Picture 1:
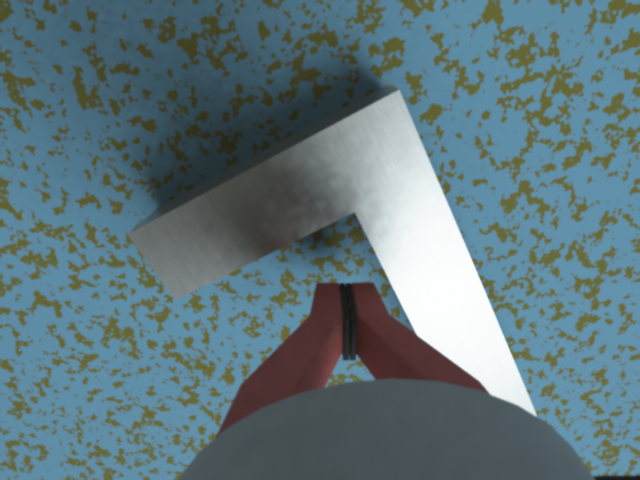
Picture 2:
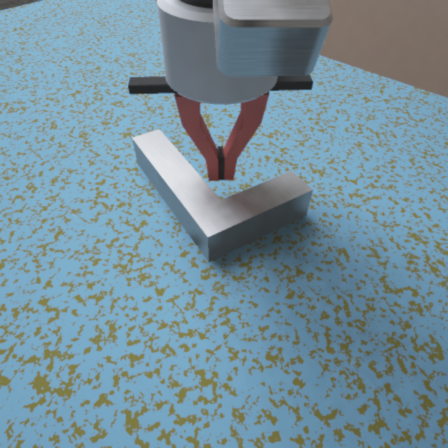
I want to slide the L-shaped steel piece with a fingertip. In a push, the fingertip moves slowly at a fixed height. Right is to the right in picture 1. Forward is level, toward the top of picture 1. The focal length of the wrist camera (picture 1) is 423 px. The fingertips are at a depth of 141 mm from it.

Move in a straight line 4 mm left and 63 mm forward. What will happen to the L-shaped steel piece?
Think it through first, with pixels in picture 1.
The push goes from (344, 301) to (333, 100).
In picture 1, it goes mostly up.
The center of mass is at (373, 256). Projected to the push's height, it's at (377, 268).
The push's line passes left of the center of mass.
Pushing up, left of the center of mass, turns it clockwise.
Answer: It slides, and turns clockwise by about 25° (seen from above).

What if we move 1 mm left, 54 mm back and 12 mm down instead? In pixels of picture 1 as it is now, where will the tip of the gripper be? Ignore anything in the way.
(337, 404)

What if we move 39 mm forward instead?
(347, 188)

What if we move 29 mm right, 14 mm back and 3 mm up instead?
(429, 341)

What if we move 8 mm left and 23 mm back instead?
(320, 359)

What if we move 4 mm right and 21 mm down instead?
(352, 273)
